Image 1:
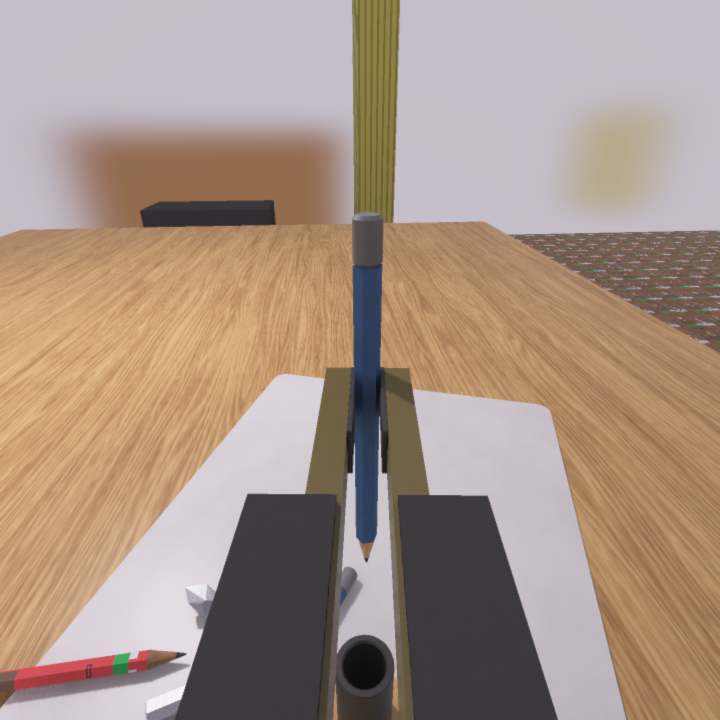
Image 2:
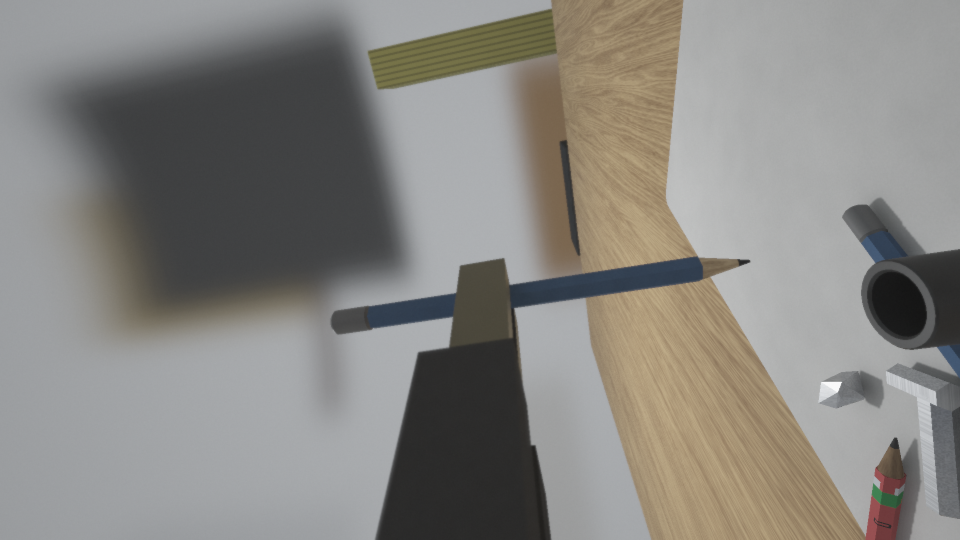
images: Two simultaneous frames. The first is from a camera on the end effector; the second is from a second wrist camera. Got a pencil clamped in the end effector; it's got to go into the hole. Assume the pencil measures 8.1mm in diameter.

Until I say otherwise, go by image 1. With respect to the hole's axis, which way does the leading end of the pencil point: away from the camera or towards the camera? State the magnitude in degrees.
0 degrees

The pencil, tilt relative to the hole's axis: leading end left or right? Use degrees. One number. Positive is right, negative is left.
0

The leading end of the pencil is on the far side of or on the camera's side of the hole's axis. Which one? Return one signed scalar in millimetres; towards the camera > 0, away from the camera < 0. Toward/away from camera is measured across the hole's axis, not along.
-27.2

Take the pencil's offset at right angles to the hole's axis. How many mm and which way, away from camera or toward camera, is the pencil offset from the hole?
27.2 mm away from the camera.

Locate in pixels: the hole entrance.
(364, 664)

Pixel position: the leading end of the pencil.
(366, 561)

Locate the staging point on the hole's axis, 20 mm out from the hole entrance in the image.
(364, 630)

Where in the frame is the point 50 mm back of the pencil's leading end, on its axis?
(366, 462)

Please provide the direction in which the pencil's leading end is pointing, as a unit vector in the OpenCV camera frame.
[0.00, 0.89, 0.46]

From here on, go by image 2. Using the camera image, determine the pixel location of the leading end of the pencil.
(749, 261)

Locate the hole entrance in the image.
(894, 304)

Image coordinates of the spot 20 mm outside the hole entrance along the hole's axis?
(803, 316)

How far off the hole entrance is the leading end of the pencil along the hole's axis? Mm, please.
19.2 mm

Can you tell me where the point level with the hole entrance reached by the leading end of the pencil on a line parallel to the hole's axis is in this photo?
(819, 250)

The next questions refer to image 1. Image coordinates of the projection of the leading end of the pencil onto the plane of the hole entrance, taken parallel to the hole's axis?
(366, 593)

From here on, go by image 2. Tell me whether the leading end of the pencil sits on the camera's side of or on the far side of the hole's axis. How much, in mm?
far side, 21.8 mm

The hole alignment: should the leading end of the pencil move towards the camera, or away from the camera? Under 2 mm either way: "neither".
towards
